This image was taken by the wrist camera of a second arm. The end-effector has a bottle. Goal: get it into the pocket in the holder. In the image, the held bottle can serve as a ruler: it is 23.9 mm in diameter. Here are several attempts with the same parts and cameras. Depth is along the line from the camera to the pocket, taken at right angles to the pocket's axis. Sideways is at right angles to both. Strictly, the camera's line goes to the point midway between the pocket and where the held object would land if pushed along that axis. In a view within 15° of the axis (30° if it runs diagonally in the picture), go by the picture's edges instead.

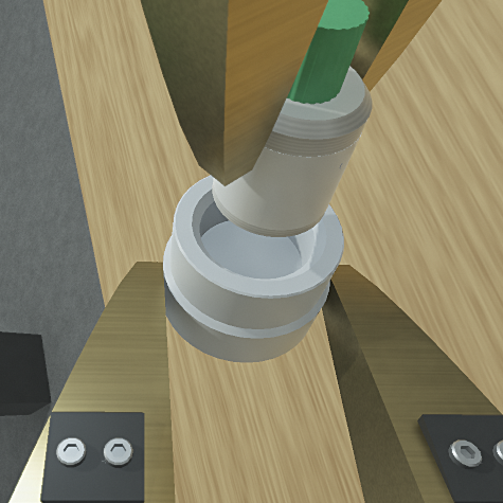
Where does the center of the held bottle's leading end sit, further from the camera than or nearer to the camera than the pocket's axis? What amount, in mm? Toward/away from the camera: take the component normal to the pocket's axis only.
0.0 mm
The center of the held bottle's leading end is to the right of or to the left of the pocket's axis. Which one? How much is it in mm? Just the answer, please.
0.0 mm
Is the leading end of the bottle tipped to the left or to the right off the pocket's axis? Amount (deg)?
0 degrees
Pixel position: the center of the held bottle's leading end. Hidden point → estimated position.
(267, 200)

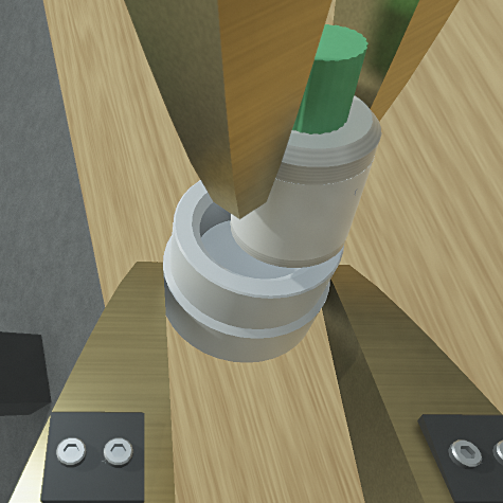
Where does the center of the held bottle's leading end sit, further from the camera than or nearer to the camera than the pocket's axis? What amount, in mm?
3.7 mm nearer
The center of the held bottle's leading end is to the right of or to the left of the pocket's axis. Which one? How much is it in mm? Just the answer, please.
6.1 mm right
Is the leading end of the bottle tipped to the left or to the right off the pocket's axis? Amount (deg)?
7 degrees right
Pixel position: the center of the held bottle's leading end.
(286, 233)

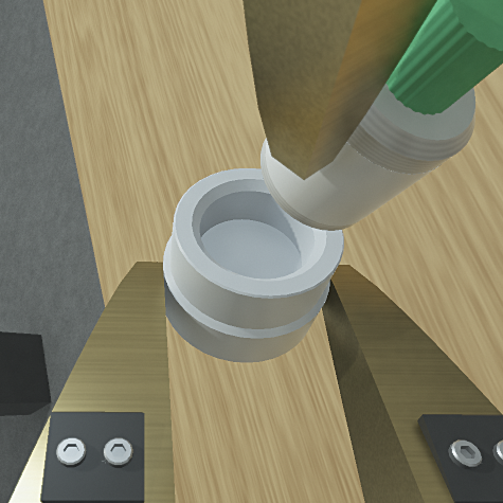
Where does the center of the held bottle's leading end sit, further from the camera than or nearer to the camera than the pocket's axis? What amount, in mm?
1.1 mm nearer
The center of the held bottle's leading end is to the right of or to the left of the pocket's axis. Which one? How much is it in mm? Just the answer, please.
7.0 mm right
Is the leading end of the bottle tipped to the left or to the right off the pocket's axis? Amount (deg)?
18 degrees left
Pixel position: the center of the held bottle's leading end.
(312, 177)

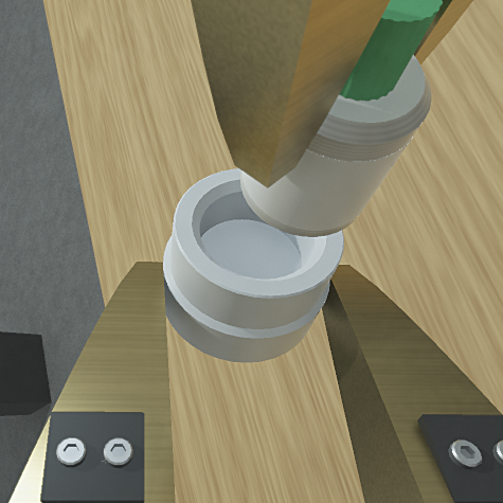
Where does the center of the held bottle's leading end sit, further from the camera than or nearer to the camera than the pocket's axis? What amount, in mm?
3.4 mm nearer
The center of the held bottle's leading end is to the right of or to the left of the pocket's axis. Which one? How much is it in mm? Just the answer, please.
5.5 mm right
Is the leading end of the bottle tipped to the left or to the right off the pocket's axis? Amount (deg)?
3 degrees left
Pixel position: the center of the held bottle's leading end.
(299, 190)

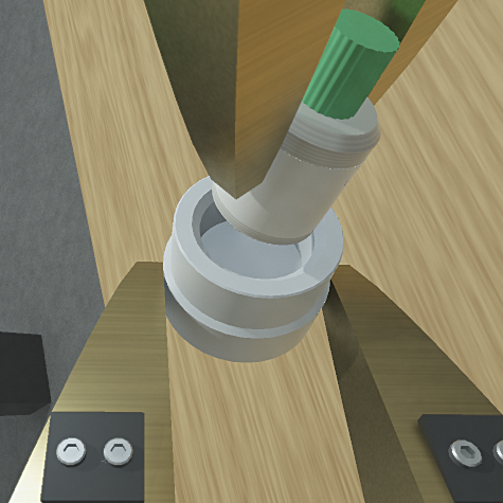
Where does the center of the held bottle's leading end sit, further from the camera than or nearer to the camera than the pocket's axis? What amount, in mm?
0.5 mm further
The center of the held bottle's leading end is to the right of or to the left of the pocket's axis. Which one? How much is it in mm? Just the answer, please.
0.8 mm left
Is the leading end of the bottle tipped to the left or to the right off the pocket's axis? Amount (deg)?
11 degrees left
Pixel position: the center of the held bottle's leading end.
(260, 209)

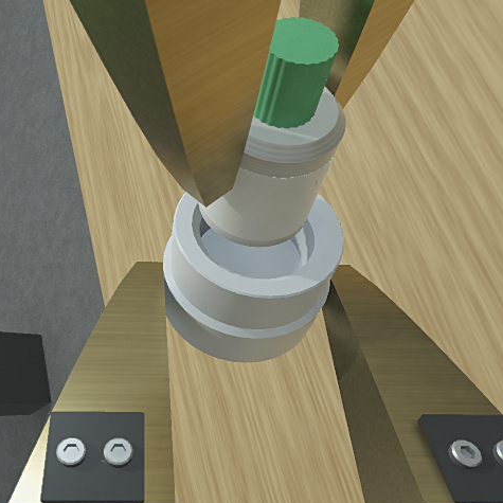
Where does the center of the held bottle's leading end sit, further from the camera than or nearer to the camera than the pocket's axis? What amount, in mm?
1.4 mm further
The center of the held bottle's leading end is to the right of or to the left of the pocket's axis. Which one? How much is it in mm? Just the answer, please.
2.7 mm left
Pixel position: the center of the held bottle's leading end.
(251, 209)

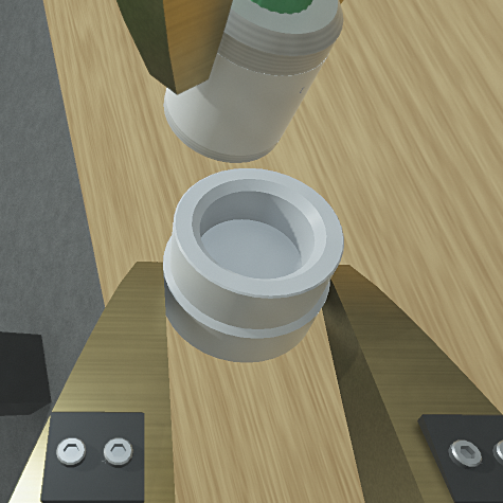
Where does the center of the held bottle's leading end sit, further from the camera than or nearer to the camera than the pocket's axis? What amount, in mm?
4.9 mm further
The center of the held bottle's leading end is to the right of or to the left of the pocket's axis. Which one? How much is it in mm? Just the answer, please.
13.0 mm left
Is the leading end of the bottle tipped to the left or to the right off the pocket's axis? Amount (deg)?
10 degrees left
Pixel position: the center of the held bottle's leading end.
(220, 121)

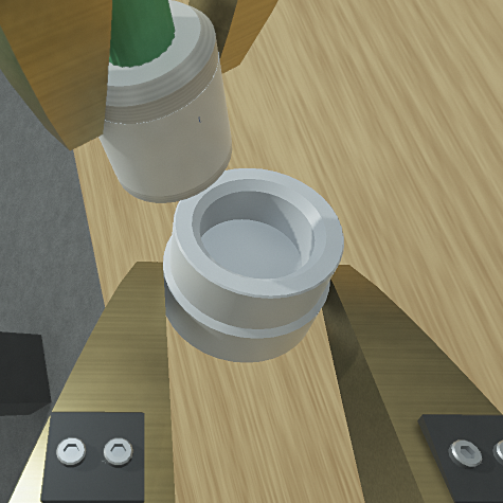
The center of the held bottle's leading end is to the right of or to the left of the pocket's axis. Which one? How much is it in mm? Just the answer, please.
20.4 mm left
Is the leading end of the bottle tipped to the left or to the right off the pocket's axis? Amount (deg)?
15 degrees right
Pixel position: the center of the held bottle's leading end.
(174, 162)
